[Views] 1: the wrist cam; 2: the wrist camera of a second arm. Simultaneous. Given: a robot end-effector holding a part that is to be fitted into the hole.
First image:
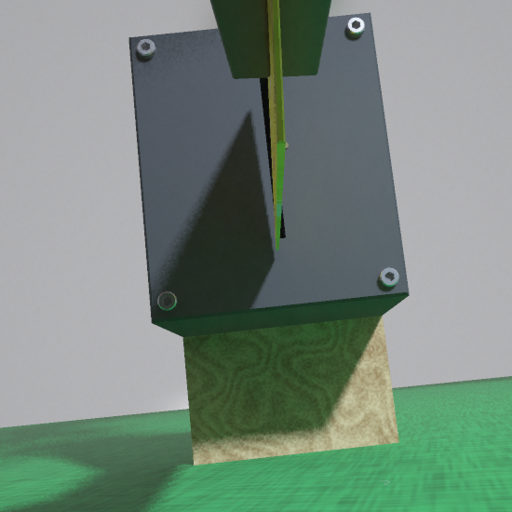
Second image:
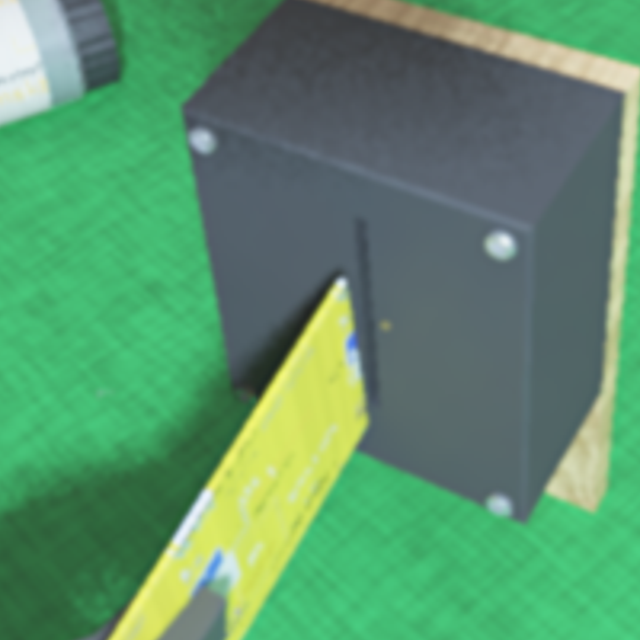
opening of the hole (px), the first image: (271, 147)
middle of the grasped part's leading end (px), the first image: (273, 154)
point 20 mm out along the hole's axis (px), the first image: (268, 108)
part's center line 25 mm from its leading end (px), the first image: (272, 118)
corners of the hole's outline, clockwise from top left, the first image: (257, 60), (265, 59), (285, 237), (277, 238)
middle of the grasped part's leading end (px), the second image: (355, 355)
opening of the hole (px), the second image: (367, 318)
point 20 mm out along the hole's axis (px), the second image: (316, 387)
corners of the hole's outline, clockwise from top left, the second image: (353, 215), (365, 220), (380, 408), (370, 403)
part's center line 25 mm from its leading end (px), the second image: (293, 457)
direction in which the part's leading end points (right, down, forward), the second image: [0.49, -0.72, 0.48]
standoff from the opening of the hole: 5.9 mm
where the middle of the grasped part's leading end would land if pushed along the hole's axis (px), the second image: (370, 335)
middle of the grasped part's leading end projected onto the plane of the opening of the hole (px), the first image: (273, 164)
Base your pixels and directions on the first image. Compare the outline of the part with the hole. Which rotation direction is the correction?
Counterclockwise
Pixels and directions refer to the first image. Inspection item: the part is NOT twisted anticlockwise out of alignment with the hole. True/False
True
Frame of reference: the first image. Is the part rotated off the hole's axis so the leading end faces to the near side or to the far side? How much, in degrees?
far side, 9°
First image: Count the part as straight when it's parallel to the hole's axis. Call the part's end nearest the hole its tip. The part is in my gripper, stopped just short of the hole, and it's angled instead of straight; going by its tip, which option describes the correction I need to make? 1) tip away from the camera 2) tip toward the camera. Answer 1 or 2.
2
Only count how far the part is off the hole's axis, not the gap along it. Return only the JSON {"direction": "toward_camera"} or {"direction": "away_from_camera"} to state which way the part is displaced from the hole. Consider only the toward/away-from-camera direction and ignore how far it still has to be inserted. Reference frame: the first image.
{"direction": "toward_camera"}
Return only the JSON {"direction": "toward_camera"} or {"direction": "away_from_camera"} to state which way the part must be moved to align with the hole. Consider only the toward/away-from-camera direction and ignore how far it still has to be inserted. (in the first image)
{"direction": "away_from_camera"}
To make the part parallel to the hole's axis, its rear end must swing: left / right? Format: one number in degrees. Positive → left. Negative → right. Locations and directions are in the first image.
1
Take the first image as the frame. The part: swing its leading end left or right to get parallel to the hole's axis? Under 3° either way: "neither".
neither
